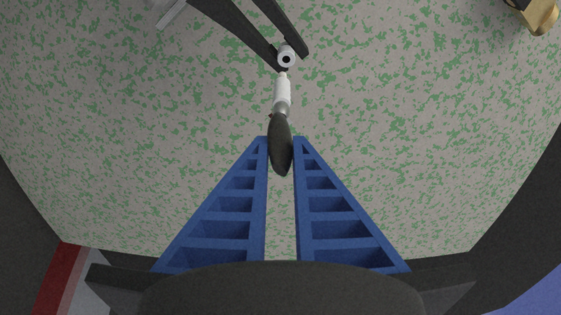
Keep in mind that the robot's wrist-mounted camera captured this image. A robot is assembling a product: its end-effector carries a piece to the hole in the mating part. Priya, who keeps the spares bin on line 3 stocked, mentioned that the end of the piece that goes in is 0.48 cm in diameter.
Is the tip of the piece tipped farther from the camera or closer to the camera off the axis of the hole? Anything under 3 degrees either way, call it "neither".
neither
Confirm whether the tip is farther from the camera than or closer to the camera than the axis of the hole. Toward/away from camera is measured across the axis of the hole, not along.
Farther
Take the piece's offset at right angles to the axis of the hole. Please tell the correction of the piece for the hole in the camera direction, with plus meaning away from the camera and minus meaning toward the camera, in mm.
-2 mm
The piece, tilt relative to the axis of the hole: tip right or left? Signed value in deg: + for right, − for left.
0
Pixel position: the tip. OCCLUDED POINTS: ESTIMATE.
(282, 74)
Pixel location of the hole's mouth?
(286, 59)
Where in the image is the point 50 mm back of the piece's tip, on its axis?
(280, 123)
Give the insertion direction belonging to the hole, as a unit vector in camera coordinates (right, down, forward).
[0.02, -0.62, 0.78]
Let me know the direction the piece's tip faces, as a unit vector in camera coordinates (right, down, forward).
[0.02, -0.65, 0.76]
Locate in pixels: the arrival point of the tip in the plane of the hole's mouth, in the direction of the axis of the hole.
(282, 62)
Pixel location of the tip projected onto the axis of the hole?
(286, 71)
